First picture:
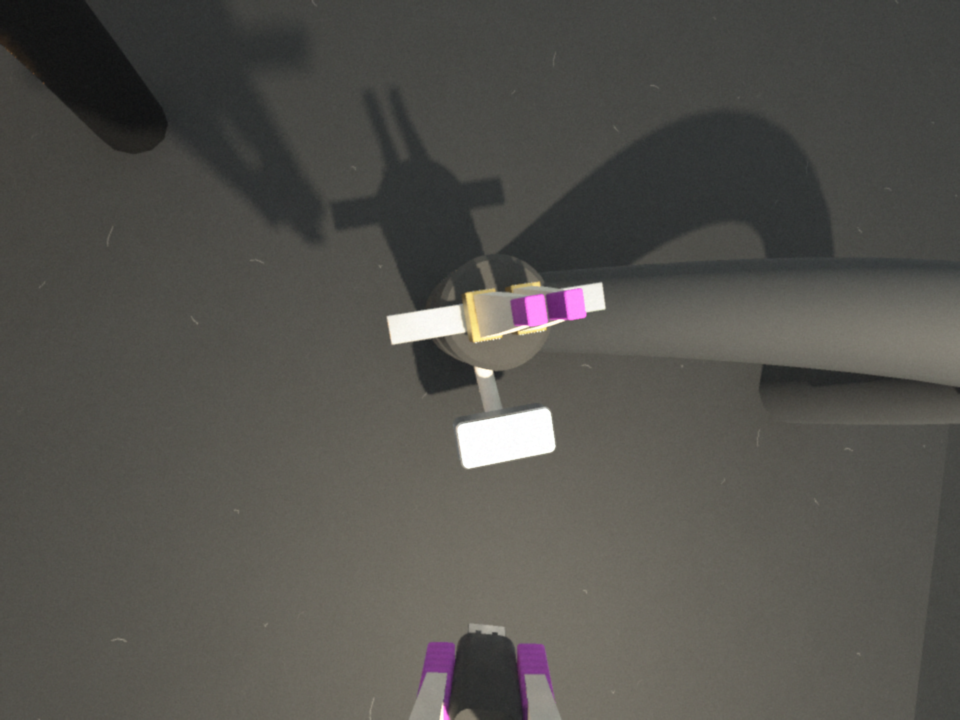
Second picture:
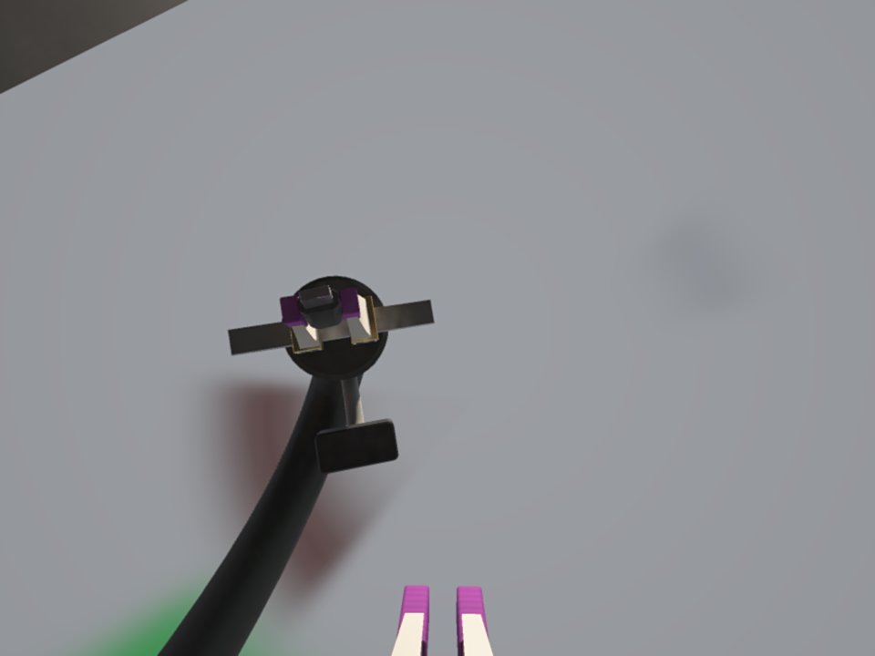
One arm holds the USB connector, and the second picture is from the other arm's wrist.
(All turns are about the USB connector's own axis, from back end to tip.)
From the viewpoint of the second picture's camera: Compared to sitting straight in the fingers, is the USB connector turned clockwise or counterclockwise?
counterclockwise
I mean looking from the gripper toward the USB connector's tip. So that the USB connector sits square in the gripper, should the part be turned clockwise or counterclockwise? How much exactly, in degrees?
counterclockwise, 5 degrees
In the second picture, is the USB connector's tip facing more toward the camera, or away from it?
toward
